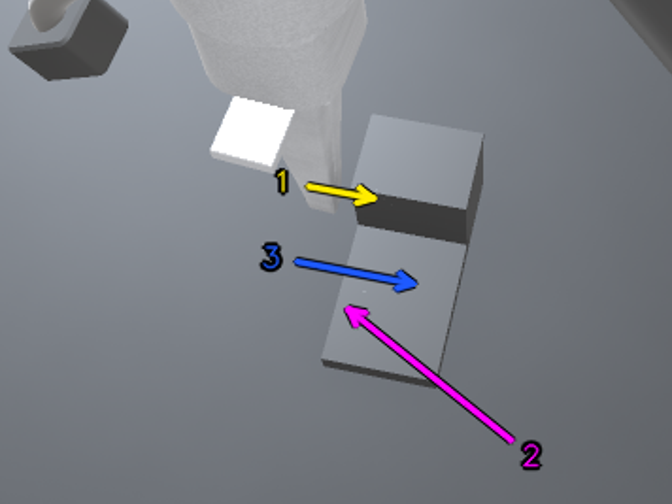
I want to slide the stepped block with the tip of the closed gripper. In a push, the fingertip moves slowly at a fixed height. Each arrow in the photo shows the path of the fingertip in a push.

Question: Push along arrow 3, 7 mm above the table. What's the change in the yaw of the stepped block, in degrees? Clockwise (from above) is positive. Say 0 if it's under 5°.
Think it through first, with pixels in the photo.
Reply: The push goes from (297, 261) to (413, 283).
In the photo, it goes mostly right.
The center of mass is at (413, 217). Projected to the push's height, it's at (414, 228).
The push's line passes below the center of mass.
Pushing right, below the center of mass, turns it counterclockwise.
Answer: -36
